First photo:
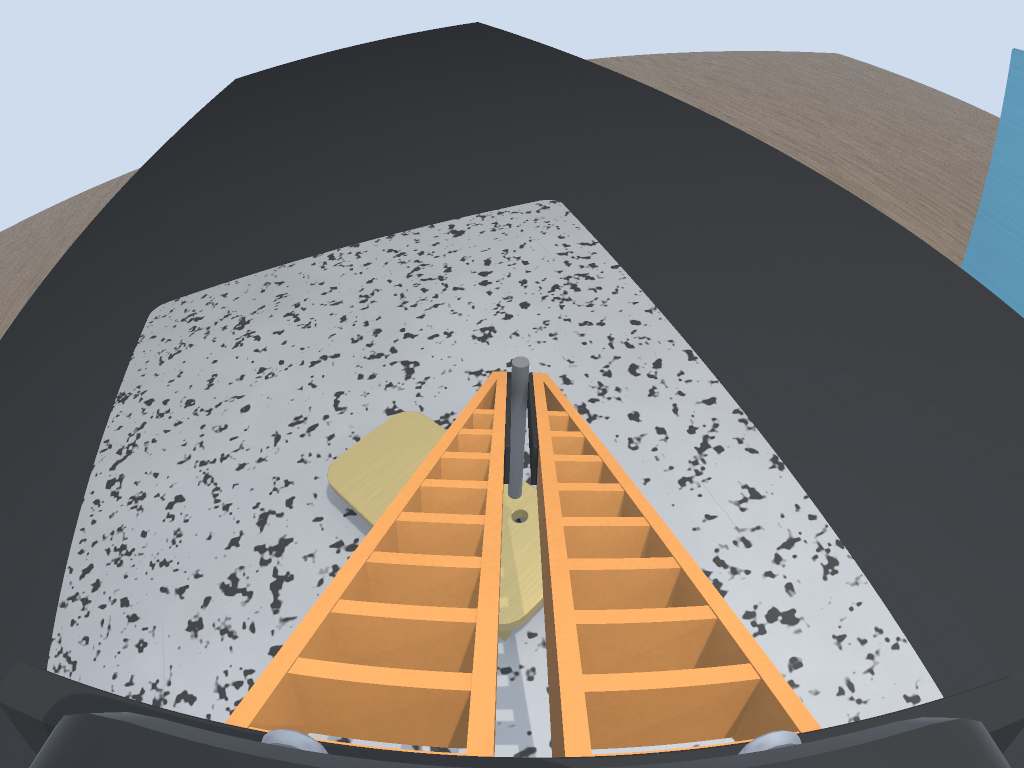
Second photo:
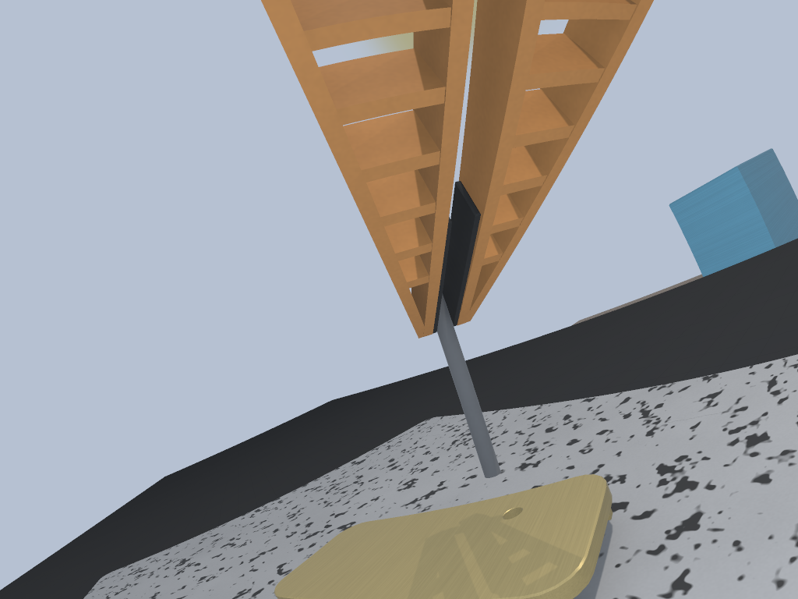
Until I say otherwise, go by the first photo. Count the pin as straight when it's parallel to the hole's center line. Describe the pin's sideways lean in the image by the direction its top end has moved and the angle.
Right, 7°
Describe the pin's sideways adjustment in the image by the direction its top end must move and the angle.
Left, 7°
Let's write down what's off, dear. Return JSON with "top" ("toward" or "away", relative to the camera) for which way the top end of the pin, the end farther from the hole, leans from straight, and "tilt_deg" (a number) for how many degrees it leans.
{"top": "toward", "tilt_deg": 2}
